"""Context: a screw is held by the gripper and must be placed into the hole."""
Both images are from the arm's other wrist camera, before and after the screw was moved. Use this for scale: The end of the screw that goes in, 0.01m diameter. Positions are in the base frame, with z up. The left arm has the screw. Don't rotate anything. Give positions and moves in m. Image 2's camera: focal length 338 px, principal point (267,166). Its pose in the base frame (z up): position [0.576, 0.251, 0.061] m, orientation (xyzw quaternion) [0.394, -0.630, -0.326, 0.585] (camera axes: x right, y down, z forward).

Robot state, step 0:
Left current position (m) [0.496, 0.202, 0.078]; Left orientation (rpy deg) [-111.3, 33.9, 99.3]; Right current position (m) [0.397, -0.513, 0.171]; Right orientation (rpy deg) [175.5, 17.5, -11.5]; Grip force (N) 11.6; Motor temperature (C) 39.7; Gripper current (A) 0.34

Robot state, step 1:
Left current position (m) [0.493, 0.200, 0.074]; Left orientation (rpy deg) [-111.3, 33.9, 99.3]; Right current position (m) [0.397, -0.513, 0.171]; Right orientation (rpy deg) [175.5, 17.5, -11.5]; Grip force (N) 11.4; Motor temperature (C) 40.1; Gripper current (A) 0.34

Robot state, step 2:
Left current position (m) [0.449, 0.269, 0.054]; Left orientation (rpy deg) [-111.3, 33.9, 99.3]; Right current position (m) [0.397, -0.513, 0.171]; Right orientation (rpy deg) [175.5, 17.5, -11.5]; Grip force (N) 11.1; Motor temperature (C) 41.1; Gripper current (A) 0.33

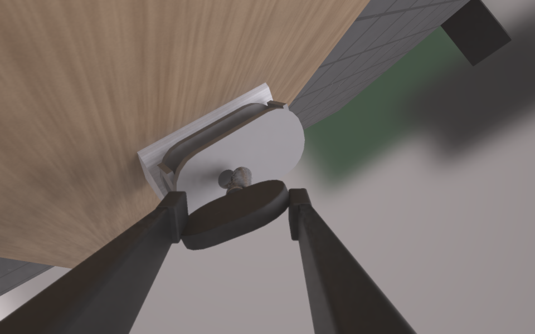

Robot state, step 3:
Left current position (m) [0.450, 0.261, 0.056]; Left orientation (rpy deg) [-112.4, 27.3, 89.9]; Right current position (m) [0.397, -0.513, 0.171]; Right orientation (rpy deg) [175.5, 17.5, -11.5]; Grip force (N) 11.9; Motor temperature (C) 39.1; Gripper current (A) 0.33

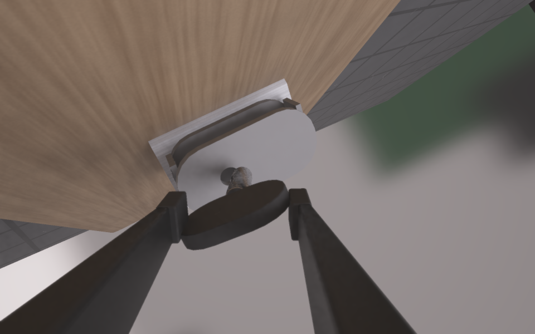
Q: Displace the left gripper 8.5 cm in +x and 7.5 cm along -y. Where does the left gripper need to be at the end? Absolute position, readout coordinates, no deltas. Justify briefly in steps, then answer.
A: Now at [0.450, 0.261, 0.056]
Move by [0.085, -0.075, 0.000]
x: 0.450 + 0.085 = 0.535
y: 0.261 - 0.075 = 0.186
z: 0.056 + 0.000 = 0.056
=> [0.535, 0.186, 0.056]

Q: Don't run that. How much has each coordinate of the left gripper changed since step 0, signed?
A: [-0.046, 0.059, -0.022]
